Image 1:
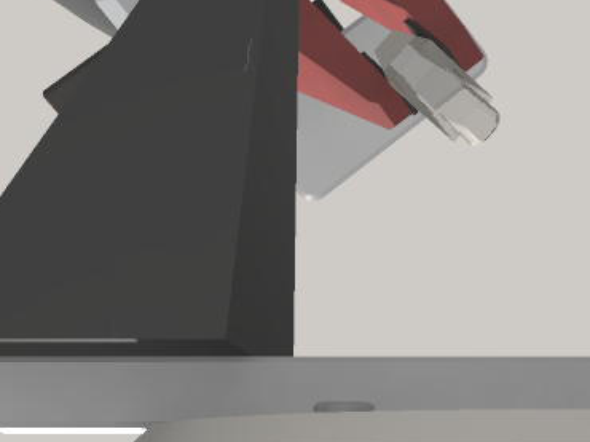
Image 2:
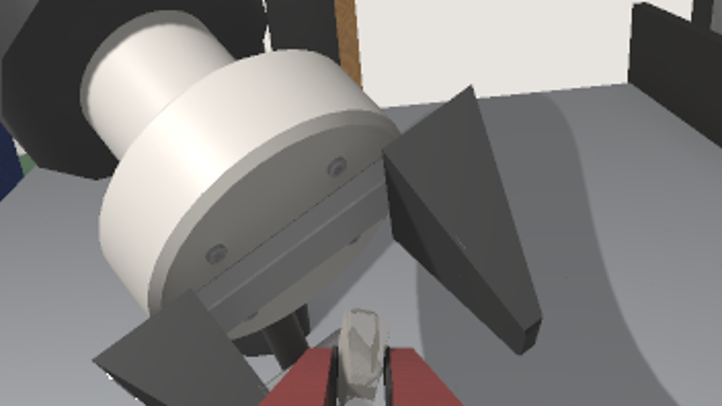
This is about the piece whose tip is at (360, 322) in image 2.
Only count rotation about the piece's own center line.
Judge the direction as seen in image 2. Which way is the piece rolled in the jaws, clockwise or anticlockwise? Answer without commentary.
Clockwise
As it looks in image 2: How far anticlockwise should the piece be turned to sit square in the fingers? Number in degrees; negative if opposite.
+11.8
